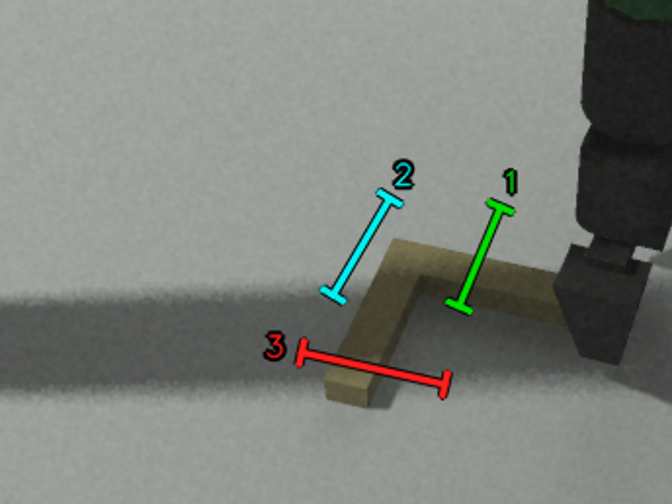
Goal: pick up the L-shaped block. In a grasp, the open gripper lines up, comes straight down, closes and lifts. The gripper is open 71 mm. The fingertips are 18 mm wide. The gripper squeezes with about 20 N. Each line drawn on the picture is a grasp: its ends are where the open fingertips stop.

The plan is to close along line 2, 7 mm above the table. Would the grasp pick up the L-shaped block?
No.
